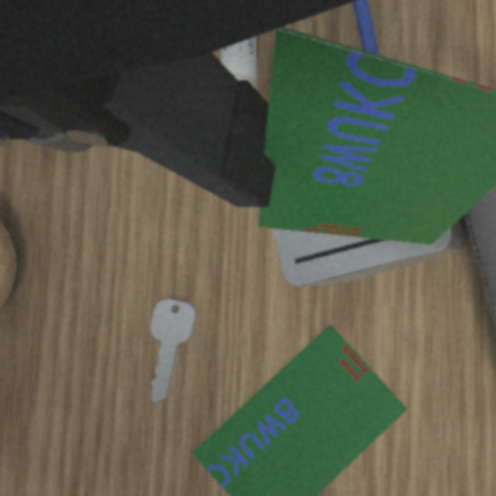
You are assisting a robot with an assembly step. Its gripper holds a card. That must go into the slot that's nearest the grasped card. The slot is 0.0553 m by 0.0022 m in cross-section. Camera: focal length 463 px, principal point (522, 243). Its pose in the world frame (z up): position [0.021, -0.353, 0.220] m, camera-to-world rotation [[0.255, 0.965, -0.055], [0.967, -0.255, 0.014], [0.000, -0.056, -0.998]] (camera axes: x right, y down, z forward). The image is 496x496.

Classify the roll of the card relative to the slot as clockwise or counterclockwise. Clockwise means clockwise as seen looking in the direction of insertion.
Clockwise
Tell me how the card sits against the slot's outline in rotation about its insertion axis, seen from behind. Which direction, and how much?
Clockwise, 15 degrees
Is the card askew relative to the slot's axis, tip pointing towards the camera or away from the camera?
Away
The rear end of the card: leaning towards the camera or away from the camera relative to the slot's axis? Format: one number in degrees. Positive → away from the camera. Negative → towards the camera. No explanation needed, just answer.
-28
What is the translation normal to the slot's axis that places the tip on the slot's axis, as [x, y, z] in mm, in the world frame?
[-0.5, -5.7, 0.0]
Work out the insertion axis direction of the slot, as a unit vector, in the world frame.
[0.00, 0.00, -1.00]
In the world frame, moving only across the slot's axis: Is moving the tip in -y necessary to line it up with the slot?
Yes
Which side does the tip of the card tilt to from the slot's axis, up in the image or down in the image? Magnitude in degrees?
Down, 21°
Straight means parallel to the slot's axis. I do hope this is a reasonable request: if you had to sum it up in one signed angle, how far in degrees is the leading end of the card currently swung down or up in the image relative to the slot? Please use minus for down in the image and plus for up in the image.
-21°
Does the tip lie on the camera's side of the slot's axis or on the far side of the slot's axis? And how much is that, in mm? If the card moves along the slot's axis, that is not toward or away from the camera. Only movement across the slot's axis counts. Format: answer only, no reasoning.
Camera's side, 5.3 mm
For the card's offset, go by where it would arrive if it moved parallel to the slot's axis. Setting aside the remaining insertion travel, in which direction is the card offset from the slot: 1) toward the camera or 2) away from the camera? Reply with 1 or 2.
1
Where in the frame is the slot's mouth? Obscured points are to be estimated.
(364, 243)
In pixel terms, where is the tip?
(352, 235)
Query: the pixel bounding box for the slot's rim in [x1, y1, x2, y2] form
[294, 222, 433, 264]
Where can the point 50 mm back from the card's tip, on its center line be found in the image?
(393, 167)
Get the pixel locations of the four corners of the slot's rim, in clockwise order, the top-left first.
(294, 258), (431, 222), (433, 228), (295, 264)
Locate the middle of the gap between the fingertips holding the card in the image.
(416, 162)
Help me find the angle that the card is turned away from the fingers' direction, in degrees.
30°
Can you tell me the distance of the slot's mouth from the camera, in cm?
19.0 cm
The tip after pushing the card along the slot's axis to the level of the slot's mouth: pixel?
(378, 240)
